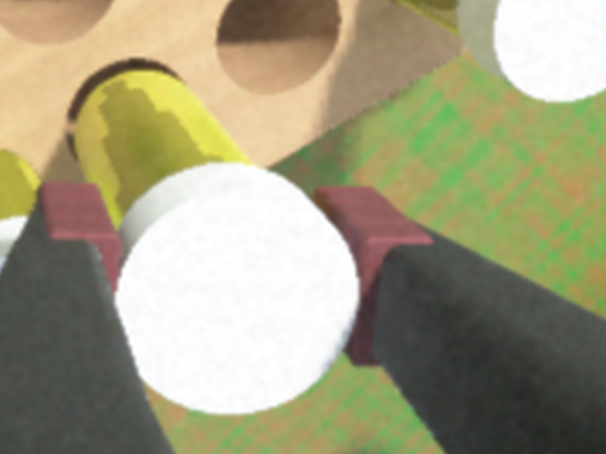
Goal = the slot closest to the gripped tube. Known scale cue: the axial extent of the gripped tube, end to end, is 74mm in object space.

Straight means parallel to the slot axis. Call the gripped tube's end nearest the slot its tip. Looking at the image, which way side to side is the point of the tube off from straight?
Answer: Right

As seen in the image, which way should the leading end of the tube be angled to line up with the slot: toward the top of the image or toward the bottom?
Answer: top
